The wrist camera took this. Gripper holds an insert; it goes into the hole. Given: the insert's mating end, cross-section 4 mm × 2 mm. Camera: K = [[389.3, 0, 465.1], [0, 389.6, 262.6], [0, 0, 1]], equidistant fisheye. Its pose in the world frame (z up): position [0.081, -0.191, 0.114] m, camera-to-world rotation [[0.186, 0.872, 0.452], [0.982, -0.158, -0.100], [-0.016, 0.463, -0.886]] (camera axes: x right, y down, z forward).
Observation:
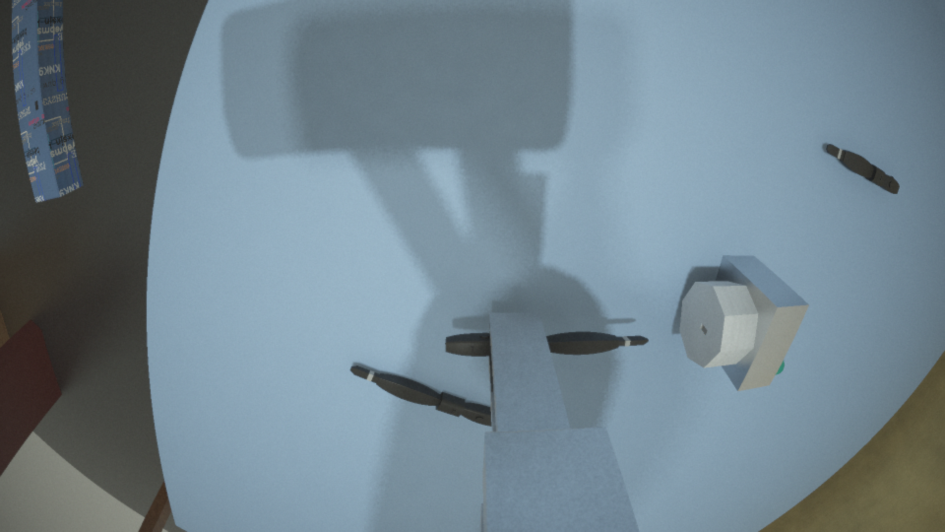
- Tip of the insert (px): (647, 339)
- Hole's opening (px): (703, 329)
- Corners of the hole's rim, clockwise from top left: (701, 323), (707, 330), (705, 335), (700, 328)
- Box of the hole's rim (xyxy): [700, 323, 707, 335]
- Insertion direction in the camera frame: [1.00, 0.00, -0.02]
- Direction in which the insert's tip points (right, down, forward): [1.00, 0.00, -0.02]
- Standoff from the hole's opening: 18.0 mm
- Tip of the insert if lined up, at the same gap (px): (659, 332)
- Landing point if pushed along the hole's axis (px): (689, 337)
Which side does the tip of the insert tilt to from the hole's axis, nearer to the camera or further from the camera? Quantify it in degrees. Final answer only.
0°
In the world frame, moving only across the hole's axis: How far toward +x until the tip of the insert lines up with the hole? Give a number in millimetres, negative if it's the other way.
-7.9
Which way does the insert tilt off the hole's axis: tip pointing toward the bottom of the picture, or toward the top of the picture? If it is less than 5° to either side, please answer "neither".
neither
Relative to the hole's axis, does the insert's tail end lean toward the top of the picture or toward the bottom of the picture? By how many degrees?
0°
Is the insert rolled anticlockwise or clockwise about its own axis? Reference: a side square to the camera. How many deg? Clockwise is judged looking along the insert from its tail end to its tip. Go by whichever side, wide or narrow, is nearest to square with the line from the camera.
Hard to tell from this view: somewhere between 36° clockwise and 2° anticlockwise. I'd look again from closer, or from another side.
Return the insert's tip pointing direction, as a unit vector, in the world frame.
[0.18, 0.98, 0.00]
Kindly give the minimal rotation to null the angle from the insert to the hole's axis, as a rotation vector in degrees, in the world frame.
[0, 0, 0]
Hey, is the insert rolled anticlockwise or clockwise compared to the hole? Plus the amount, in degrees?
Can't tell exactly from this view: somewhere between 20° clockwise and 19° anticlockwise. I'd look again from closer, or from another side.
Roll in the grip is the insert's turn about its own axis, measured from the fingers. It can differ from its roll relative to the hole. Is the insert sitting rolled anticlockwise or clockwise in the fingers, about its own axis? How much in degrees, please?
Unclear from this view: probably between 3° anticlockwise and 42° anticlockwise. I'd look again from closer, or from another side.
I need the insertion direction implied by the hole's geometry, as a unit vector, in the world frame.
[0.18, 0.98, 0.00]
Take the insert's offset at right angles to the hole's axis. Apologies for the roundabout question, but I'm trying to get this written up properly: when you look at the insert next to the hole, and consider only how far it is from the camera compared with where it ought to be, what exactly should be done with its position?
Move it closer to the camera
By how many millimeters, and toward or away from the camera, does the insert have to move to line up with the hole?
9.9 mm toward the camera.
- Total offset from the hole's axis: 10.1 mm
